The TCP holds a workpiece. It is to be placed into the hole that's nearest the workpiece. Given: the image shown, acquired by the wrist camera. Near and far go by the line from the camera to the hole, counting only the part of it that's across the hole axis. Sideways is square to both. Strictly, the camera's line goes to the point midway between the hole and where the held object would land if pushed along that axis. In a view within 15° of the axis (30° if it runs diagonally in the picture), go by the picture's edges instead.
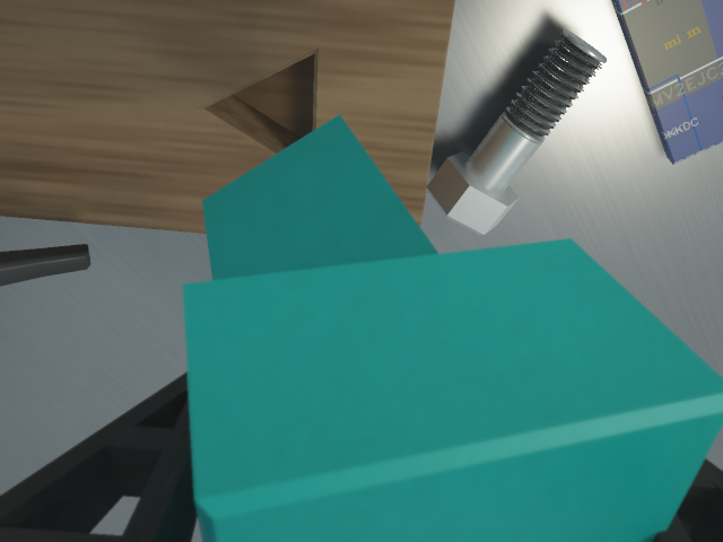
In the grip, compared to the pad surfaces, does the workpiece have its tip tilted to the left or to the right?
Left
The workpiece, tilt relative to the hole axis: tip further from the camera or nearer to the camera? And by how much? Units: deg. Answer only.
8 degrees further
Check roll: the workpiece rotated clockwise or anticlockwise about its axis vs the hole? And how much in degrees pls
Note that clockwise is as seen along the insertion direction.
2 degrees anticlockwise
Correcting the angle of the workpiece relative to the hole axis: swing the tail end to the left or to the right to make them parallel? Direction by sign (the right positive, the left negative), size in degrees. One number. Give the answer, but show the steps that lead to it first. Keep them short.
Tip at (293, 190)
50 mm back along its center line: (356, 345)
If it were straight, that would be at (243, 359)
The difference has a component of 100.0 px to the right
At about 7.11 px/mm, that's 100.0 / 7.11 = 14.1 mm
Its tail end leans asin(14.1 / 50) = 16° that way, so its tip points to the left
=> -16
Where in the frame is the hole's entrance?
(275, 116)
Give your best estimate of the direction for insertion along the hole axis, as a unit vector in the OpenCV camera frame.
[0.05, -0.58, 0.81]
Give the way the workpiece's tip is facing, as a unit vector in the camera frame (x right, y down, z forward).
[-0.27, -0.54, 0.80]
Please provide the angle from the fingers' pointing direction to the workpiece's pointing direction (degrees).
18
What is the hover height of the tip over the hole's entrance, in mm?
37.6
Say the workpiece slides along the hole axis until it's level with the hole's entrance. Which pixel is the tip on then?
(313, 121)
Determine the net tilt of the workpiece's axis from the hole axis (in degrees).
18
